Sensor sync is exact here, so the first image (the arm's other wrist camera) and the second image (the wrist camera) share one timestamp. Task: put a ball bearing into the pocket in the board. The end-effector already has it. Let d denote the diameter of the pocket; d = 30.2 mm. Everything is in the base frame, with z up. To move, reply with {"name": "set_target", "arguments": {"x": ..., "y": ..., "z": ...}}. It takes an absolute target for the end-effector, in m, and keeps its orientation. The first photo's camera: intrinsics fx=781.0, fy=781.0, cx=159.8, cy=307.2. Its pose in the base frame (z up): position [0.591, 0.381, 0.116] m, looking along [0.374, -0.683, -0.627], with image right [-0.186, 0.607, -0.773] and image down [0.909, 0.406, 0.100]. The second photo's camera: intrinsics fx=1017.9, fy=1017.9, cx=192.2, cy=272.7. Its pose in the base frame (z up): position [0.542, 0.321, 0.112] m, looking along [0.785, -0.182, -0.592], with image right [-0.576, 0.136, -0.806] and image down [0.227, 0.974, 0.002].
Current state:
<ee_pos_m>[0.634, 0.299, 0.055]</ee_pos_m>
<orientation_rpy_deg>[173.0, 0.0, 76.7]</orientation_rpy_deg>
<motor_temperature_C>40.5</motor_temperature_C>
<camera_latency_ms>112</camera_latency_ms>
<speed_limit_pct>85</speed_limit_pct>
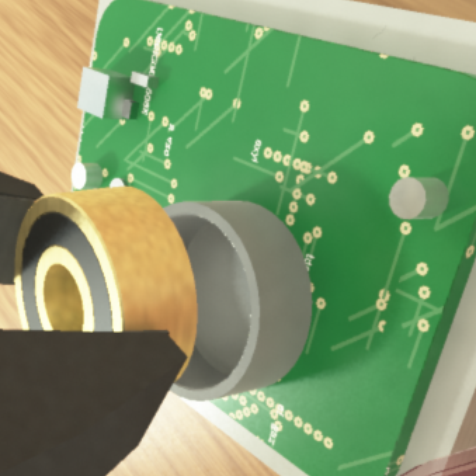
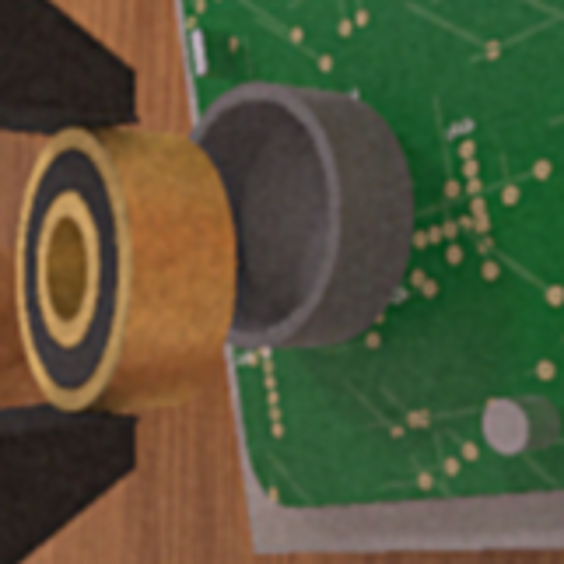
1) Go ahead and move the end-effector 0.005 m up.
{"name": "set_target", "arguments": {"x": 0.634, "y": 0.299, "z": 0.060}}
